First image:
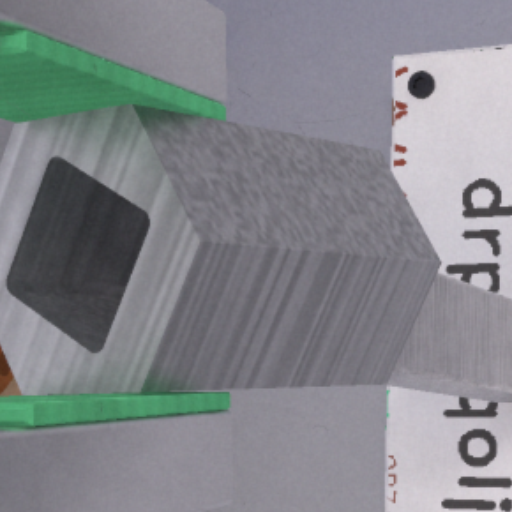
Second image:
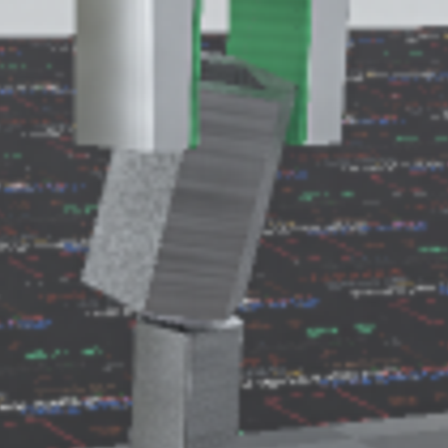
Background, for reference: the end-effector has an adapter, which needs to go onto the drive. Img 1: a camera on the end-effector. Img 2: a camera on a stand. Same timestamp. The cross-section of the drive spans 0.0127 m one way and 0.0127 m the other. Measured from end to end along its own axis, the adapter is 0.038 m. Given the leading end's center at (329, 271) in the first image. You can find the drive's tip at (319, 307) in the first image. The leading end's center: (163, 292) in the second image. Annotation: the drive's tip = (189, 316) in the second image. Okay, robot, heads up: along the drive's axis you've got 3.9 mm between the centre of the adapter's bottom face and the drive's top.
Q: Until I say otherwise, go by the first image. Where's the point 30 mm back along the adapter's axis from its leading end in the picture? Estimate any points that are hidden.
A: (136, 258)

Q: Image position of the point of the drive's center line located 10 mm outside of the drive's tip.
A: (278, 297)

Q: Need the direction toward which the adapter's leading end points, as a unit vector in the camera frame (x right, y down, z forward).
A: [0.59, -0.02, 0.81]

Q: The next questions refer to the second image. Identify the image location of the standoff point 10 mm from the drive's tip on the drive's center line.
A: (192, 256)

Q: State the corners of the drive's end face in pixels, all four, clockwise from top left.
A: (142, 314), (188, 304), (237, 317), (190, 327)

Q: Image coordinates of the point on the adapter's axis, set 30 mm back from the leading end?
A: (206, 118)

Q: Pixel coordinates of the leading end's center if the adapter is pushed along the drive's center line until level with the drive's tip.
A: (162, 315)

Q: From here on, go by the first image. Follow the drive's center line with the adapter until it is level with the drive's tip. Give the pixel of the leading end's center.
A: (344, 276)

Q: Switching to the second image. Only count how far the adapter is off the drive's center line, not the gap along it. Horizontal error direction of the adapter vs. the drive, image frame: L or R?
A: L

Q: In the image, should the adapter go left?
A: No

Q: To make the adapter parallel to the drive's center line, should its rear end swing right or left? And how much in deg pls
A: left, 11°

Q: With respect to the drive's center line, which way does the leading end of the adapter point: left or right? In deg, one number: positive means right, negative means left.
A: -11

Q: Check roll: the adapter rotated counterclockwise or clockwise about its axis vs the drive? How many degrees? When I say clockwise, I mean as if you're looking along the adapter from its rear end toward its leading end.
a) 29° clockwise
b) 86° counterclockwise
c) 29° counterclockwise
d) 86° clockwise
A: a

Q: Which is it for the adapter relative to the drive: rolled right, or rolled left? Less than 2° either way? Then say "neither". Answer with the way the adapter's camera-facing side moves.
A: left

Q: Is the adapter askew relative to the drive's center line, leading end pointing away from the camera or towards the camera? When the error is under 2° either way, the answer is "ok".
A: away

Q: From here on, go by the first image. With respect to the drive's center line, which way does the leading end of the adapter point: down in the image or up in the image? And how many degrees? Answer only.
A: up, 7°

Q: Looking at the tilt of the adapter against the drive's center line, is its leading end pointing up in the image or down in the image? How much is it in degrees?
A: up, 7°
